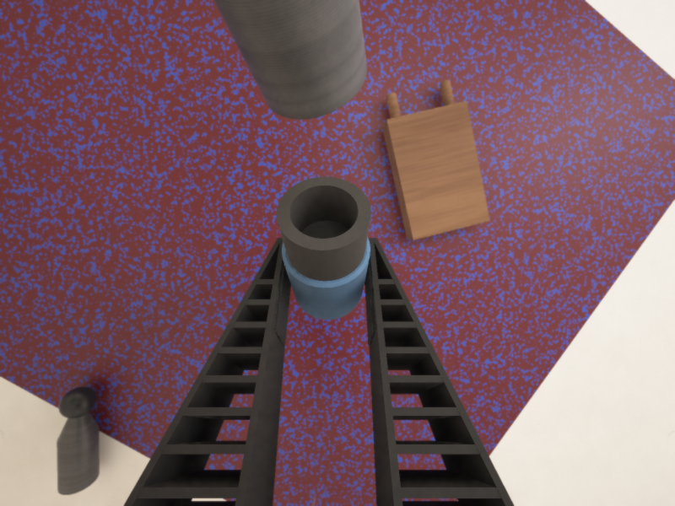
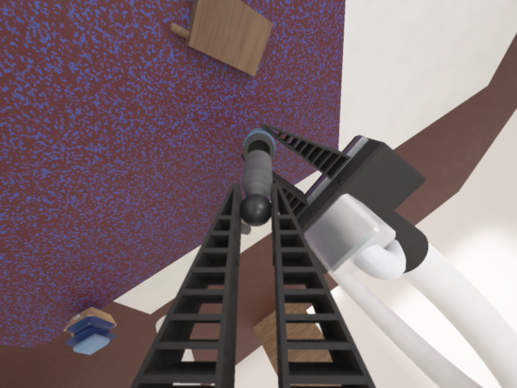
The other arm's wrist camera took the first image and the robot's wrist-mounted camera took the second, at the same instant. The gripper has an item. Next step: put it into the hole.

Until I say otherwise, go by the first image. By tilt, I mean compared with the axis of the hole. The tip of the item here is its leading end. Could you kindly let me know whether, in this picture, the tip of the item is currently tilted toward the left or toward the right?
The tip is tilted toward the right.
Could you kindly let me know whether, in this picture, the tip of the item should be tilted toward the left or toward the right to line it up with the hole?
The tip should be tilted toward the left.
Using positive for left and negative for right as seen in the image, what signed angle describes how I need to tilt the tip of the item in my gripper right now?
13°
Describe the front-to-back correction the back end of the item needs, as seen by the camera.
Leaning away from the camera
